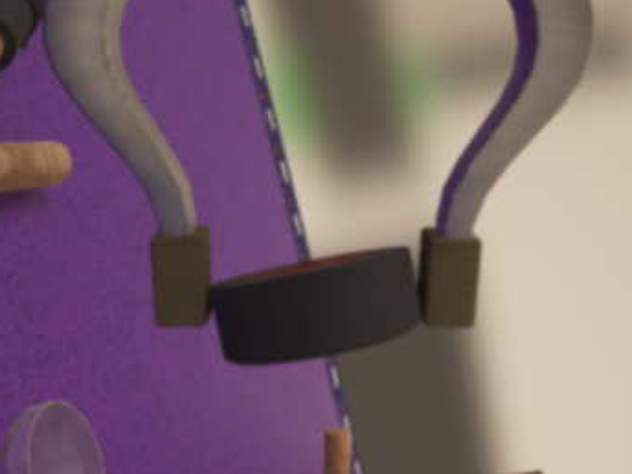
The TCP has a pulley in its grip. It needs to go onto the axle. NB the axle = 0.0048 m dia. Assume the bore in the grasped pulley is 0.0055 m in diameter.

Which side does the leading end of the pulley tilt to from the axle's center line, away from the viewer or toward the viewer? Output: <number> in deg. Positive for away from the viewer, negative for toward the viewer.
1
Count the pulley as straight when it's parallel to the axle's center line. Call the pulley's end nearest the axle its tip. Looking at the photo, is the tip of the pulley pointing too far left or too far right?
It's pointing too far right.
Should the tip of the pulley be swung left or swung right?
It should be swung left.
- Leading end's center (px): (322, 339)
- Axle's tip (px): (337, 430)
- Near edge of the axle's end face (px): (337, 433)
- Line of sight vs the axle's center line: 74°
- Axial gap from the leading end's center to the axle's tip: 16.4 mm
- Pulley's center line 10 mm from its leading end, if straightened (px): (322, 283)
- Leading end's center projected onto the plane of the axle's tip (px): (323, 427)
